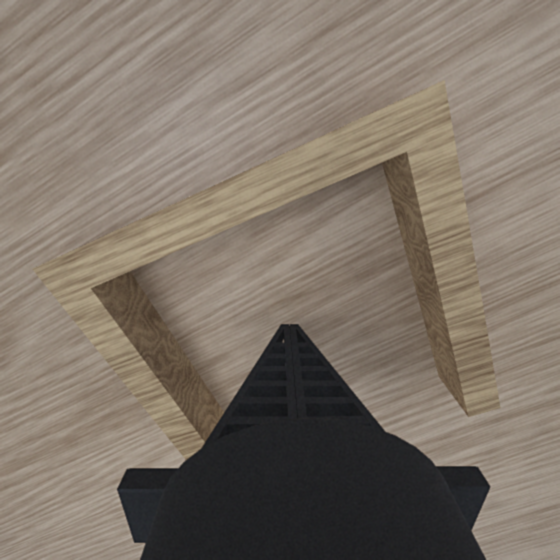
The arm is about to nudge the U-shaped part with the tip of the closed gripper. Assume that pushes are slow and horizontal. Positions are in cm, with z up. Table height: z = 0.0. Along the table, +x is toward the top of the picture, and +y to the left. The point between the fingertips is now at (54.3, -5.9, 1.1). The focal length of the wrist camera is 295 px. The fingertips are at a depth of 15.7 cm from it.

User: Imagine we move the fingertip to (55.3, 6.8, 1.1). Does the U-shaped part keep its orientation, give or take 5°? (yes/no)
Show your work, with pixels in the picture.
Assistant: The push goes from (289, 329) to (43, 314).
In the picture, it goes mostly left.
The center of mass is at (276, 294).
The push's line passes below the center of mass.
Pushing left, below the center of mass, turns it clockwise.
Answer: no

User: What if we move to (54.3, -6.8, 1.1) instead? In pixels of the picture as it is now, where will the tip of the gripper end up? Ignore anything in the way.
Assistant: (306, 329)

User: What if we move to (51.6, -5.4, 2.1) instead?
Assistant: (279, 384)

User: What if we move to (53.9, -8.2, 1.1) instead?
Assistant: (331, 336)

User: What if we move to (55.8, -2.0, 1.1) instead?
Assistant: (212, 305)
